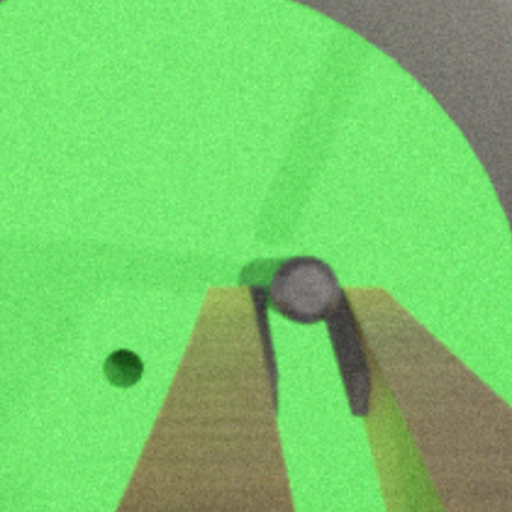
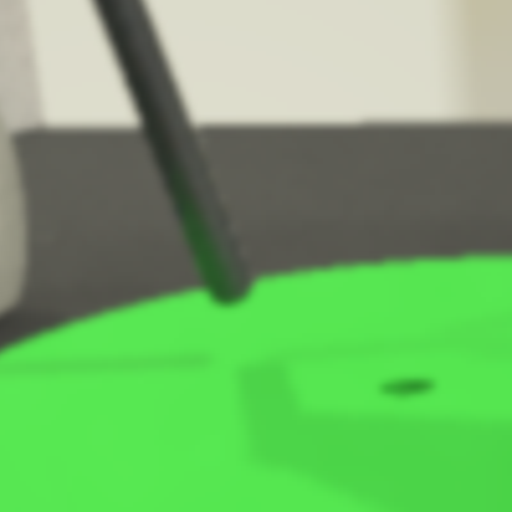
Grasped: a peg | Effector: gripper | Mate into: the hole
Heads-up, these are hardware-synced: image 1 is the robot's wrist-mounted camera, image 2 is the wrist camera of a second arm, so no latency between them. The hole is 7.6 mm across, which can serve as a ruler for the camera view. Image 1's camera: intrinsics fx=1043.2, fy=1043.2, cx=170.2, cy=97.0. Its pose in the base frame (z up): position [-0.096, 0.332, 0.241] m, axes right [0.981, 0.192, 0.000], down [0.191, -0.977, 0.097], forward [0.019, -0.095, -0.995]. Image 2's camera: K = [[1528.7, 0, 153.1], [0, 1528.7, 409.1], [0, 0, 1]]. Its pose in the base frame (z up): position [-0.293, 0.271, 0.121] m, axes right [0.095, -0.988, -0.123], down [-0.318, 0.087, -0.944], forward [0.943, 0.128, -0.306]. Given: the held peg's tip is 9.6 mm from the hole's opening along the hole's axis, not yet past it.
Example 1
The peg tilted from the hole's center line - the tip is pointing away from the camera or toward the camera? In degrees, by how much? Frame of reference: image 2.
away, 3 degrees
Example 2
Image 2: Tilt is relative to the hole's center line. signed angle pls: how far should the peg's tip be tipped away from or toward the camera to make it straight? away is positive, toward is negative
-3°
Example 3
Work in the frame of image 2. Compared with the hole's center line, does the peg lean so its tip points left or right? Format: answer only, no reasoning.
right
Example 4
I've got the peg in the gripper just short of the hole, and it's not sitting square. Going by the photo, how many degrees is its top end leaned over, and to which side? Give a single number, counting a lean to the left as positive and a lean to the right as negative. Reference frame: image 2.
14°
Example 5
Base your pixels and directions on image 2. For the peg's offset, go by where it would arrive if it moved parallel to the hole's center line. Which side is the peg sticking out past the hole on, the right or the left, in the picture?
left
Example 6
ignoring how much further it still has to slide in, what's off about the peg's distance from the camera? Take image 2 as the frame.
it's too far
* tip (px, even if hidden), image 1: (258, 280)
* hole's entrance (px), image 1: (123, 368)
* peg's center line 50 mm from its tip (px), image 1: (285, 285)
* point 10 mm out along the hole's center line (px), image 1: (120, 389)
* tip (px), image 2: (235, 300)
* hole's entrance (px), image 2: (407, 387)
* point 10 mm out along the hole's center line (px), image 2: (401, 316)
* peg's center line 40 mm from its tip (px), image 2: (136, 45)
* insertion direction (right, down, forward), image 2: [0.12, 0.94, 0.31]
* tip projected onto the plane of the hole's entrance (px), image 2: (242, 361)
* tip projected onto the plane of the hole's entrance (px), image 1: (254, 265)
